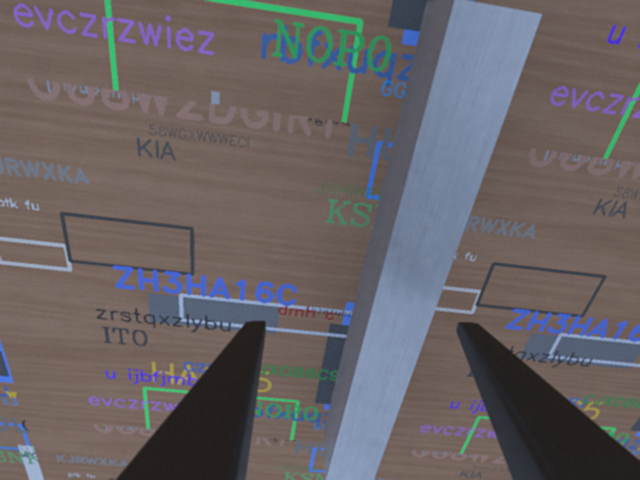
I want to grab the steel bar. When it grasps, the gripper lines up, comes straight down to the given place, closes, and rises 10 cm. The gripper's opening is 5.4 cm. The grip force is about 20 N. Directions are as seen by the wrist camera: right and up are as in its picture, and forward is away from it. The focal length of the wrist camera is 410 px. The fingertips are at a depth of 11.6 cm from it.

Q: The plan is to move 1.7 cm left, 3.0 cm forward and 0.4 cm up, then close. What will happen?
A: A finger hits the steel bar on the way in.

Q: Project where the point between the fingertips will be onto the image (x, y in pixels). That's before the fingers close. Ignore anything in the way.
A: (304, 298)
